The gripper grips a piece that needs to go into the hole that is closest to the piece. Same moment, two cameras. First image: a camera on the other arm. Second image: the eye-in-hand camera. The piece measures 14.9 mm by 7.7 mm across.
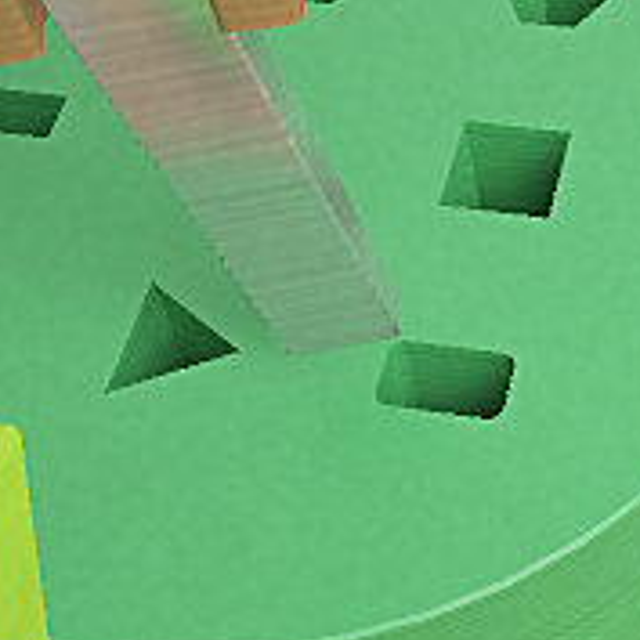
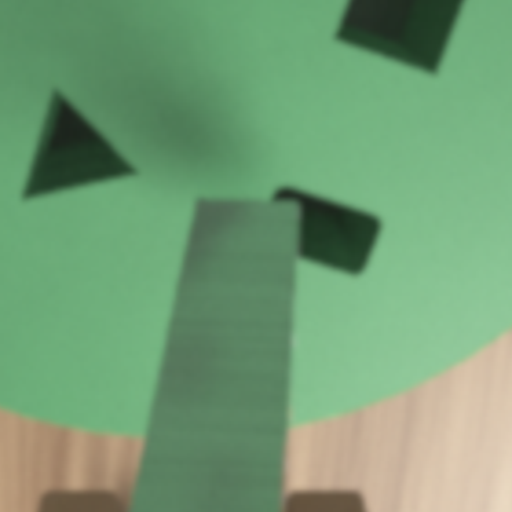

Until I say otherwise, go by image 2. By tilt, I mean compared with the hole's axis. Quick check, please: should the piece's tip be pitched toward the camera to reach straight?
No

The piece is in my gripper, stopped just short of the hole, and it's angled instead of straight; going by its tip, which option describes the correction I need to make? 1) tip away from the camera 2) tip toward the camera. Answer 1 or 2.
1

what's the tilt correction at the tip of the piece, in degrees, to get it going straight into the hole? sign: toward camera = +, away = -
-7.6°

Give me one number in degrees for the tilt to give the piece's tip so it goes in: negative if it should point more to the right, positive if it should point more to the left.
+7.3°

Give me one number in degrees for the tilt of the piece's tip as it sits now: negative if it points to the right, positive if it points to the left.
-7.3°

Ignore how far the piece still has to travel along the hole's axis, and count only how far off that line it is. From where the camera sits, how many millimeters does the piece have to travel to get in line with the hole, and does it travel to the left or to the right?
10.3 mm, to the right

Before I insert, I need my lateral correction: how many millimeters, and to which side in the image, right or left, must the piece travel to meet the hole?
10.3 mm, right

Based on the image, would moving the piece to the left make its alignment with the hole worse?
Yes

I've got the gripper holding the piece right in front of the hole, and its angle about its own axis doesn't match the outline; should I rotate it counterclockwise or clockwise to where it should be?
Rotate it 18.1° clockwise.

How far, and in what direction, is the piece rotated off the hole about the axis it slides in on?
18.1 degrees counterclockwise

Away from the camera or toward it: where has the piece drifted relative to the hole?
Toward it

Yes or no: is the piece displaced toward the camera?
Yes

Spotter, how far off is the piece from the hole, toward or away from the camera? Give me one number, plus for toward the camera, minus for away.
+6.8 mm
